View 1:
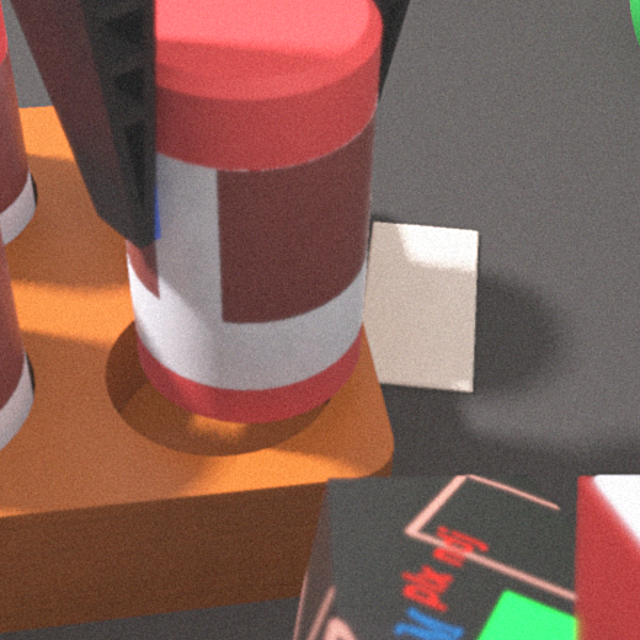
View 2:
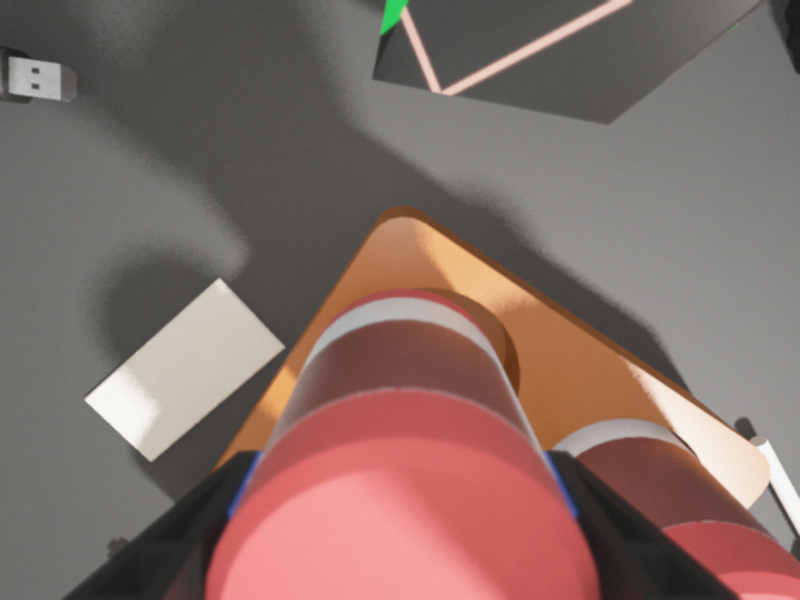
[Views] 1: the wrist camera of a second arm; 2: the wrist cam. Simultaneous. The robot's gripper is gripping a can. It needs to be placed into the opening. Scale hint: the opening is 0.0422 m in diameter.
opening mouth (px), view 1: (222, 366)
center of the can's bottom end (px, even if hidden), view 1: (250, 347)
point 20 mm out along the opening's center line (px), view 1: (218, 285)
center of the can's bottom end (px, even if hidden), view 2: (402, 377)
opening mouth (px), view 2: (425, 380)
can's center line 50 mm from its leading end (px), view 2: (402, 517)
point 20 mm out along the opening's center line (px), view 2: (429, 419)
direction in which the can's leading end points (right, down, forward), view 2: [0.00, -0.23, 0.97]
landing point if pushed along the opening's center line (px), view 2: (402, 371)
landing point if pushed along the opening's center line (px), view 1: (250, 359)
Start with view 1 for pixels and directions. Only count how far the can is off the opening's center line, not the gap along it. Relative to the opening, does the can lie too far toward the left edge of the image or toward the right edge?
It lies too far toward the right edge.
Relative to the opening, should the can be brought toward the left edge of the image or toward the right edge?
It should be brought toward the left edge.
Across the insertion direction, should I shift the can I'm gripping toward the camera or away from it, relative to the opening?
I should shift it toward the camera.
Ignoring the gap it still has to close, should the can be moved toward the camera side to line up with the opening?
Yes
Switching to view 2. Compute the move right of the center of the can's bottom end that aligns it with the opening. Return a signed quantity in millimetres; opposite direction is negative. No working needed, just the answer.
4.9
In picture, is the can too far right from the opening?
No
